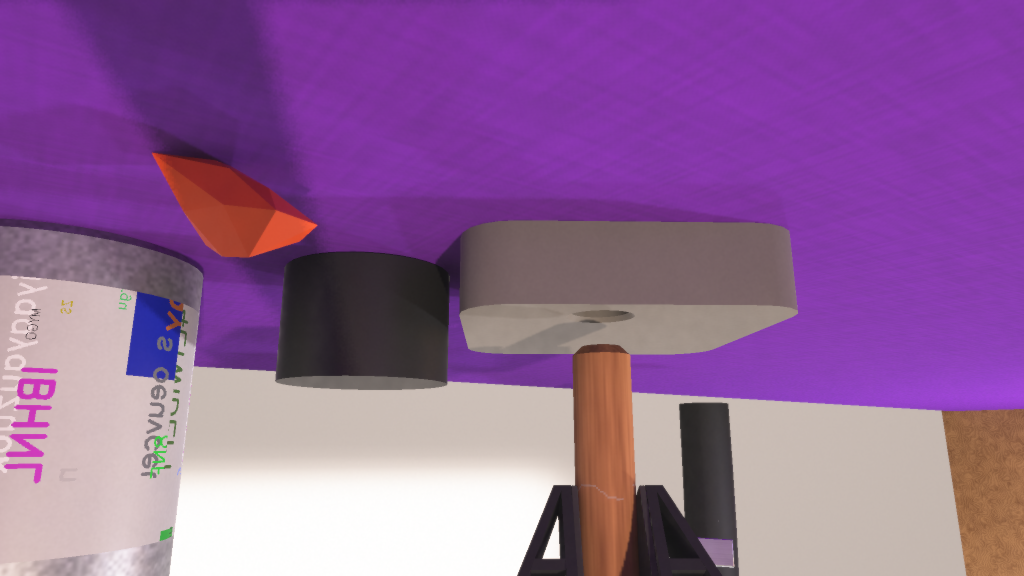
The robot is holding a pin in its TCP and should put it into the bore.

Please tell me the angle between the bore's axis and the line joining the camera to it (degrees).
79°
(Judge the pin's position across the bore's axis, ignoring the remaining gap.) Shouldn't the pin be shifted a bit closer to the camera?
Yes
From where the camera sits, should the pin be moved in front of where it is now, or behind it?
in front
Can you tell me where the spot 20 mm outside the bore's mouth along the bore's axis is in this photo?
(603, 422)
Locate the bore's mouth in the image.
(600, 316)
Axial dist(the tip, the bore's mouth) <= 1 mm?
no
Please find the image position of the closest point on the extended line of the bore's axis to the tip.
(601, 345)
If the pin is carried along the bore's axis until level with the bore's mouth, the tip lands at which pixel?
(599, 318)
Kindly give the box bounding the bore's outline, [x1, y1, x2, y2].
[571, 311, 629, 321]
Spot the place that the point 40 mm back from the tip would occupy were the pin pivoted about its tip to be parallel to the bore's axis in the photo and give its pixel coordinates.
(607, 568)
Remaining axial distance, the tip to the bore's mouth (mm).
6 mm
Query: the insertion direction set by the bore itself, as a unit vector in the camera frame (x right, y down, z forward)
[0.00, -0.97, 0.23]
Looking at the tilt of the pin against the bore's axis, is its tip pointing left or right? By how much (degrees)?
0°
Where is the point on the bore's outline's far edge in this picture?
(600, 321)
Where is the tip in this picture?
(600, 346)
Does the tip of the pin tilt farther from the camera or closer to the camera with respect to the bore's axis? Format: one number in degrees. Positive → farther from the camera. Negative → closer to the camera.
0
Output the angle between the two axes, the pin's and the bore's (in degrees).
0°
